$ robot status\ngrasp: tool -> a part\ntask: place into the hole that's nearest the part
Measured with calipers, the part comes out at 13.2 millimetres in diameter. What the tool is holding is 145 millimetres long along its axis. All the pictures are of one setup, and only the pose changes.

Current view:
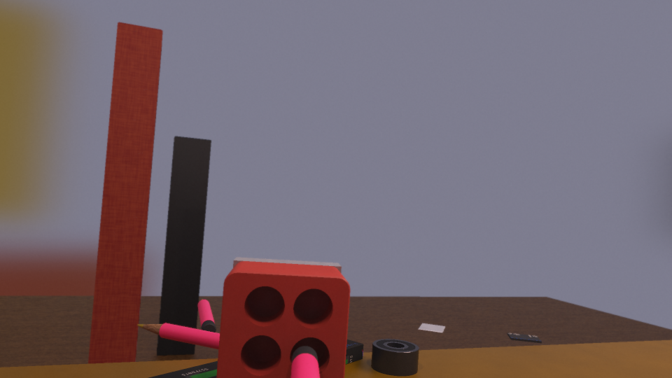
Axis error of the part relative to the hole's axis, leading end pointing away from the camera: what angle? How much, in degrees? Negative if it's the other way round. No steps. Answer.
1
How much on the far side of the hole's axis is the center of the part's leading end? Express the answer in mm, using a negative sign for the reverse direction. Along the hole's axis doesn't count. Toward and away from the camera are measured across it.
-1

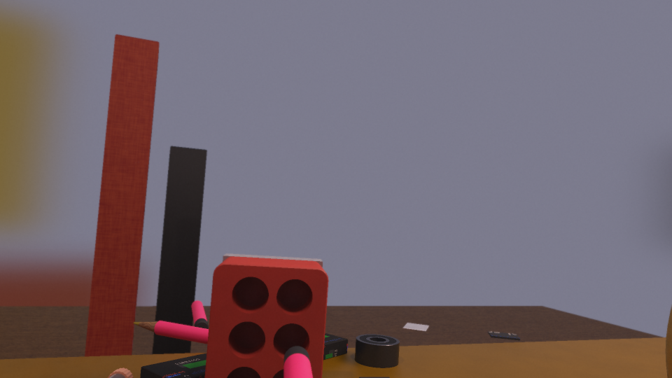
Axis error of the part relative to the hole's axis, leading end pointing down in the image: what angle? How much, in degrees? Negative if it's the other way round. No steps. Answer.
0
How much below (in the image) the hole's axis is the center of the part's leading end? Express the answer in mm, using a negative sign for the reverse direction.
1

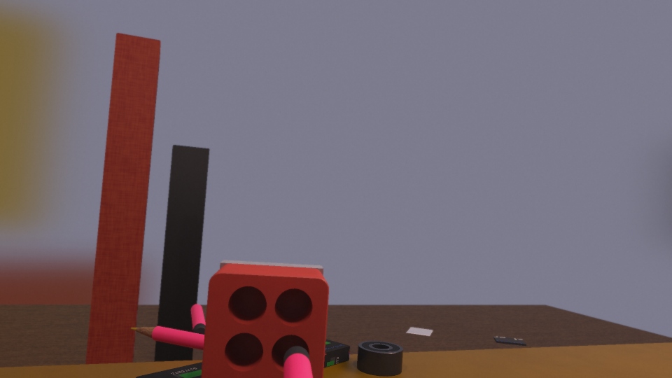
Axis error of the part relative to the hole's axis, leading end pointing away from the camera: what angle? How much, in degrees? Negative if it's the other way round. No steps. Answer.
0
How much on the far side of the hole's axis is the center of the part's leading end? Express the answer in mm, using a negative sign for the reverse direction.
-2

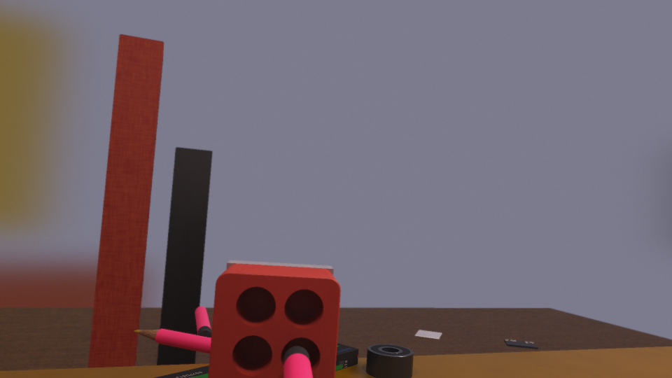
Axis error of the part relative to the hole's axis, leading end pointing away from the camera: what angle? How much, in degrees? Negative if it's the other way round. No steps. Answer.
0
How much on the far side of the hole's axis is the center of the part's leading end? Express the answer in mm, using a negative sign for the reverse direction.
-1

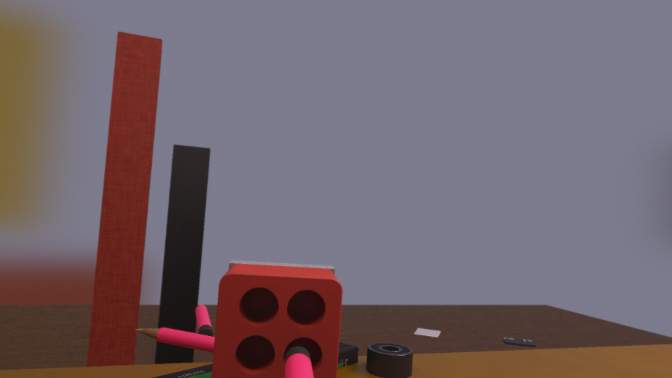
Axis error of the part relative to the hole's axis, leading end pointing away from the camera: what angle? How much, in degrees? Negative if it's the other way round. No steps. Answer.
0
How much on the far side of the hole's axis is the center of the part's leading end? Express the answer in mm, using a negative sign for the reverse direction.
-2

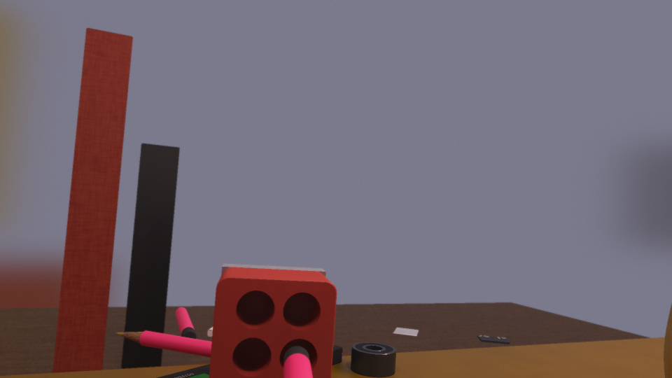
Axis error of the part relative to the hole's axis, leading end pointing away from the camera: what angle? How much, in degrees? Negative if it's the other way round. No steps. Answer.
1
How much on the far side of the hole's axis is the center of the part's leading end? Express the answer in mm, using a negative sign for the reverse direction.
-5
